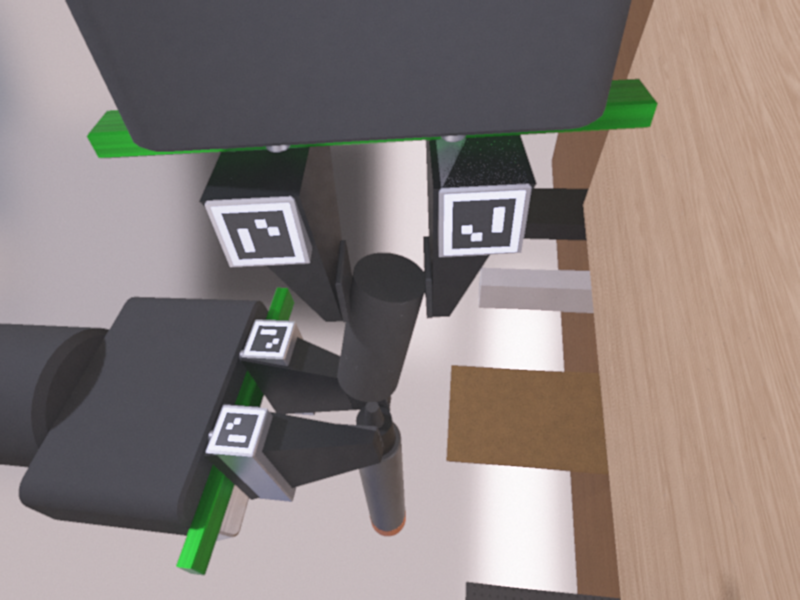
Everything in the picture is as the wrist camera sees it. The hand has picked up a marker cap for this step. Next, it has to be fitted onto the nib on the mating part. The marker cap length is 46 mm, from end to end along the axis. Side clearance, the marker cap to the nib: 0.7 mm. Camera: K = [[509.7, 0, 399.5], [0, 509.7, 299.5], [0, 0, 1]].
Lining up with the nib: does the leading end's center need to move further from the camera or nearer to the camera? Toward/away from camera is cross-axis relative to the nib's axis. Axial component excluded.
nearer
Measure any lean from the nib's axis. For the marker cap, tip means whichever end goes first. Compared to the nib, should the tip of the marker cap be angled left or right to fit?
Right.
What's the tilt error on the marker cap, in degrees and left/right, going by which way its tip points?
13° left
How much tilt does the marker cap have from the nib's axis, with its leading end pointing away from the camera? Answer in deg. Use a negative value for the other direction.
-5
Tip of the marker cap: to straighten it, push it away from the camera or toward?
Away
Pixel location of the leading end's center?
[368, 376]
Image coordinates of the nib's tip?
[372, 406]
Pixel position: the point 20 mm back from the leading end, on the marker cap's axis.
[376, 337]
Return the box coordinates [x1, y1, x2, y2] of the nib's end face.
[365, 400, 378, 412]
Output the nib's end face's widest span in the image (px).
13
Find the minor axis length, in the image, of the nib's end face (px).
11
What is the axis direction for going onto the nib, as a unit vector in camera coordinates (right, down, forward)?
[0.03, 0.63, 0.78]
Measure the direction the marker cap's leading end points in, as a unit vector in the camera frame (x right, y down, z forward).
[-0.18, 0.71, 0.68]
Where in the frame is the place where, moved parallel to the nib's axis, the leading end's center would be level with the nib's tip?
[371, 400]
